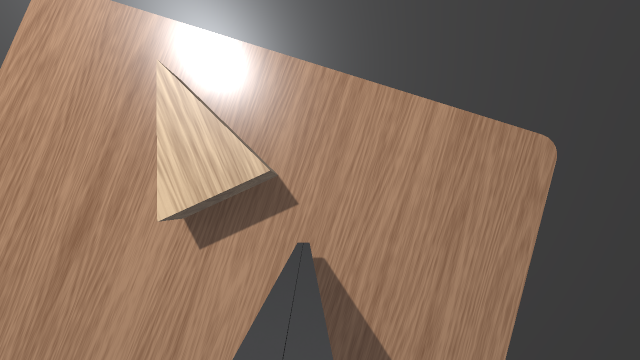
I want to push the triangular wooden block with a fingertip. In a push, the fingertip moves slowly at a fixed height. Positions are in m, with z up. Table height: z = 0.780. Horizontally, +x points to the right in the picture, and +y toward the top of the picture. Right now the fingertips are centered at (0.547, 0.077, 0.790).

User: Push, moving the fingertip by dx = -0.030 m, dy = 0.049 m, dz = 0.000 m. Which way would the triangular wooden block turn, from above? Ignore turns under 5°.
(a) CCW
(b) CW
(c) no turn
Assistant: a

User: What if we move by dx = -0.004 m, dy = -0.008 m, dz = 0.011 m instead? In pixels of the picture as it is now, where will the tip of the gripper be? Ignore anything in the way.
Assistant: (294, 276)
